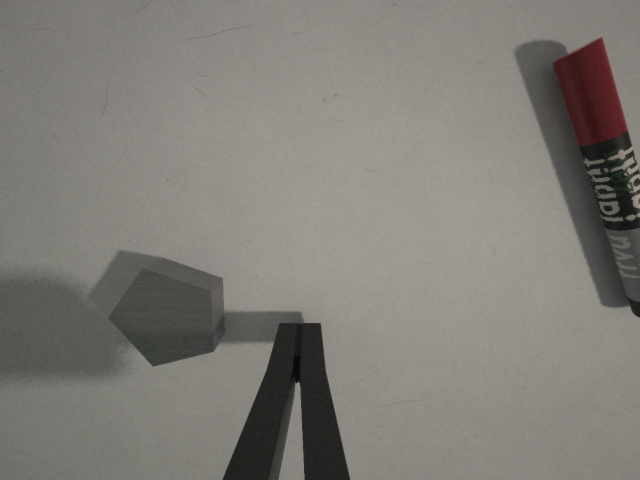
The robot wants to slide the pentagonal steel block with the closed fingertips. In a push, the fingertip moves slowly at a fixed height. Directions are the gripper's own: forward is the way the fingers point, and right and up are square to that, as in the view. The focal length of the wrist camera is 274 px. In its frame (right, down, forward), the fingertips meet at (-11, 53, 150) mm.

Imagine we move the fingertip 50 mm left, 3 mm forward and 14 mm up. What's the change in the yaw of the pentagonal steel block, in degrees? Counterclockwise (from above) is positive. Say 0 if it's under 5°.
0

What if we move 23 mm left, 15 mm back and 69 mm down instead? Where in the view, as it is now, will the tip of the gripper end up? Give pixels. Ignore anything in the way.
(264, 438)

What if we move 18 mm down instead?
(301, 359)
